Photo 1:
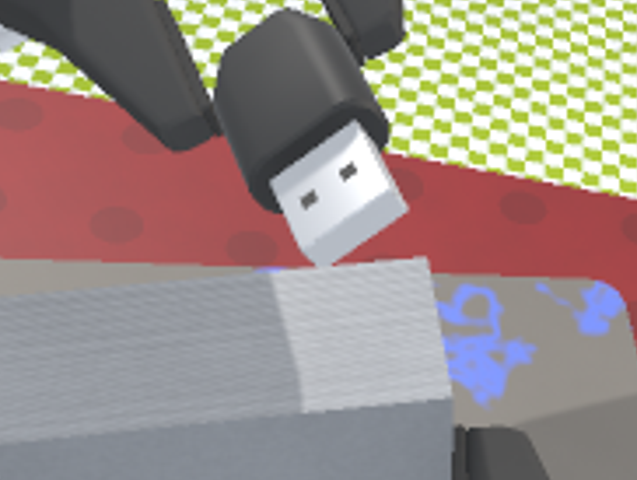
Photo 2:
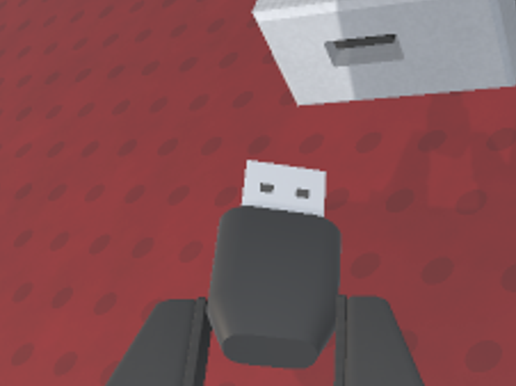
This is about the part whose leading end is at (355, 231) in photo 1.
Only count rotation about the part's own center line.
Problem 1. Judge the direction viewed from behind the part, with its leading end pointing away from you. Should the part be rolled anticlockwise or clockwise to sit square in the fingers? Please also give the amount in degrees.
12° anticlockwise
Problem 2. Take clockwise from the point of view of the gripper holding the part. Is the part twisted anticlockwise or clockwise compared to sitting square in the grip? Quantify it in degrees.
12° clockwise
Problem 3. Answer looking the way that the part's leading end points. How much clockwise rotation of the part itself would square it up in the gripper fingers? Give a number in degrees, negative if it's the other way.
-12
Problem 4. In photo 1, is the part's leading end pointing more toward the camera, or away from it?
Toward
